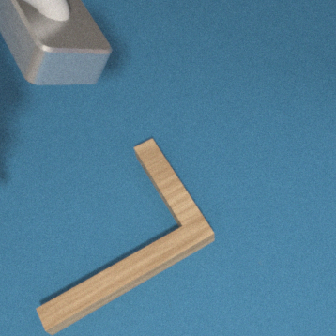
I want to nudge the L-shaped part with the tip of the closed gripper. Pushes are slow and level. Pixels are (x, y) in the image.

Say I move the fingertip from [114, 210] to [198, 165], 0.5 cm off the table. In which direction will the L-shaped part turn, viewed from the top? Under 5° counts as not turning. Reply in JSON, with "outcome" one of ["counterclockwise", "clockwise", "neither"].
{"outcome": "clockwise"}
